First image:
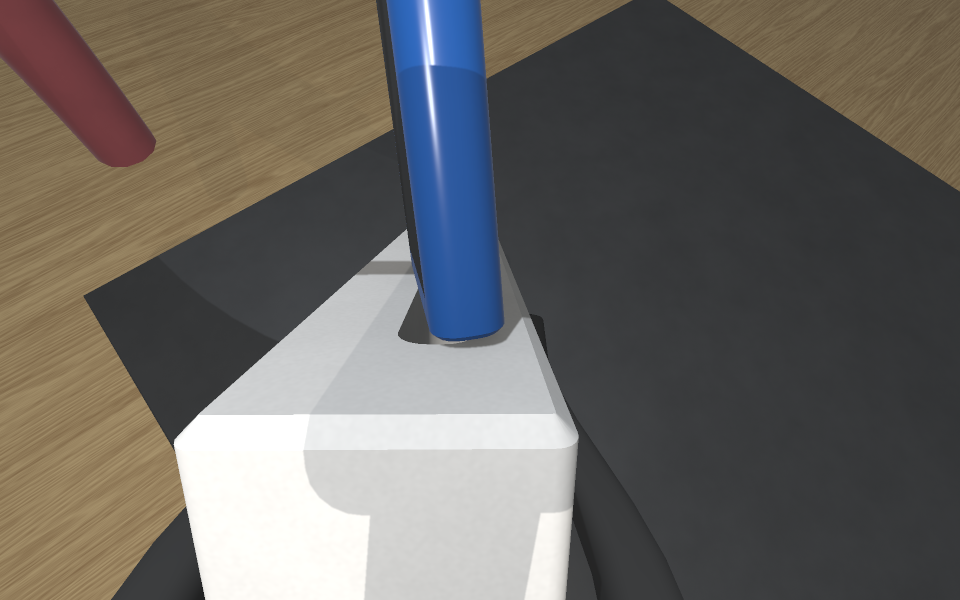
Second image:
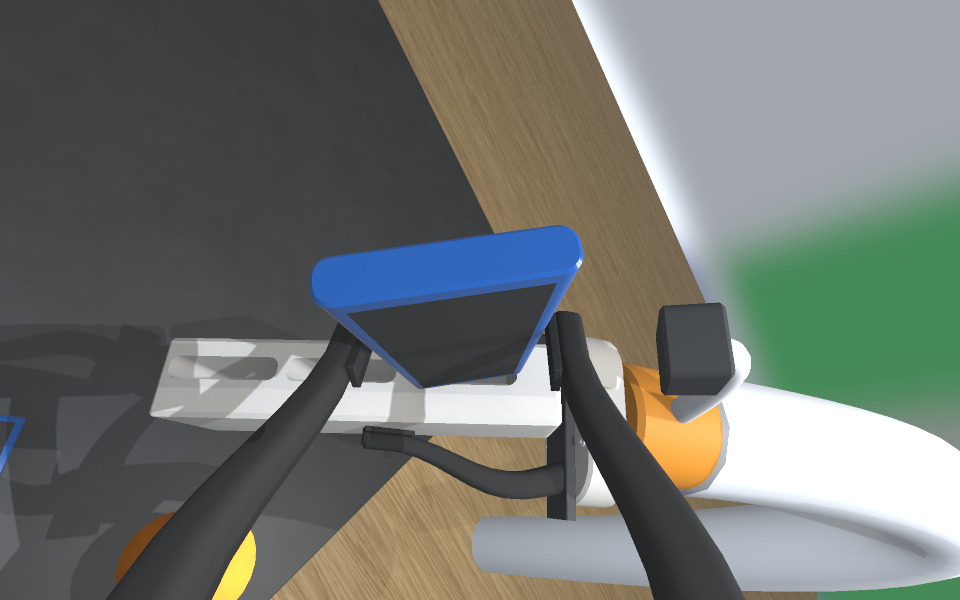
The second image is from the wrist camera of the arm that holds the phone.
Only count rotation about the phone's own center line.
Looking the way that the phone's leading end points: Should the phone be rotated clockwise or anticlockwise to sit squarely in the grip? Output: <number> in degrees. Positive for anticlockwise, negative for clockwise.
-10
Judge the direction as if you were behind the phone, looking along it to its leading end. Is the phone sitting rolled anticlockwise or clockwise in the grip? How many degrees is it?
Anticlockwise, 10 degrees
